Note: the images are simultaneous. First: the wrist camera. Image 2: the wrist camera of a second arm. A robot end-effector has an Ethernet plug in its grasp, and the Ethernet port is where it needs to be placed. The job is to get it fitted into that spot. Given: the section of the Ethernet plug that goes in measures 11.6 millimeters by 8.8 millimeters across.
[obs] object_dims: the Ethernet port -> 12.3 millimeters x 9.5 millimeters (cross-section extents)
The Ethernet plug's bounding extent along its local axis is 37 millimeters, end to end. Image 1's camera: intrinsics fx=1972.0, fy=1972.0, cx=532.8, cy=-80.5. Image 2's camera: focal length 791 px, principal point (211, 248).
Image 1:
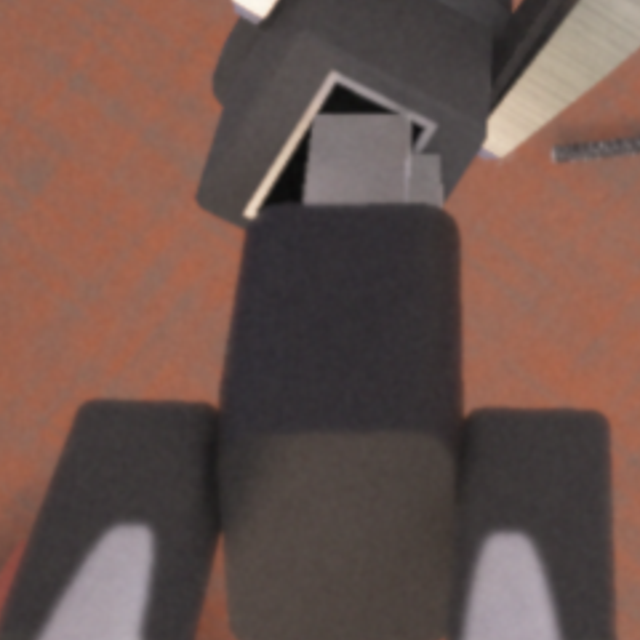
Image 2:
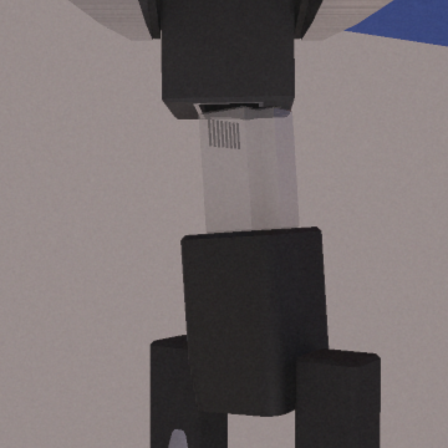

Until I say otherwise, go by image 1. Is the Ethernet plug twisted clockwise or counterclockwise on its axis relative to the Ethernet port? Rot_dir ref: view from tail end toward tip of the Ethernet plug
Counterclockwise
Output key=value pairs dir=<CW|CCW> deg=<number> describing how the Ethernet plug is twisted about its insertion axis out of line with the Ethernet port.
dir=CCW deg=29.9
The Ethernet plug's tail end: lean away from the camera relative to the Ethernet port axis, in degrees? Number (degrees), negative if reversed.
0.8
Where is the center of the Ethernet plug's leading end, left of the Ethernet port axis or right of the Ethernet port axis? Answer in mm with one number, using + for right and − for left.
1.8
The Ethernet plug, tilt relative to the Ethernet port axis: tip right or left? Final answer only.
Left
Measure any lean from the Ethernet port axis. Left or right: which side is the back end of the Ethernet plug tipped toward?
Right
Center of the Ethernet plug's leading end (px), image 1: (363, 183)
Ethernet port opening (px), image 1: (339, 169)
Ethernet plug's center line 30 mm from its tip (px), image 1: (344, 460)
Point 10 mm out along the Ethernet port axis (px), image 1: (325, 245)
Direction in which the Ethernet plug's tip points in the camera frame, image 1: [-0.04, -0.41, 0.91]
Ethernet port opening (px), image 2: (230, 110)
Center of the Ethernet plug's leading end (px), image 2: (245, 113)
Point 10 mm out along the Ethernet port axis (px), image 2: (231, 188)
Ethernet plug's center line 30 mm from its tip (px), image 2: (259, 346)
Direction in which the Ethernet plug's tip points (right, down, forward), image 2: [-0.06, -1.00, -0.02]
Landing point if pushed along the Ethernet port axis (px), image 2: (245, 110)
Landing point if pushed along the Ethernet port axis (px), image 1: (364, 180)
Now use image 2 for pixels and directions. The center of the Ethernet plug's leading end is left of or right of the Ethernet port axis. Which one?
Right
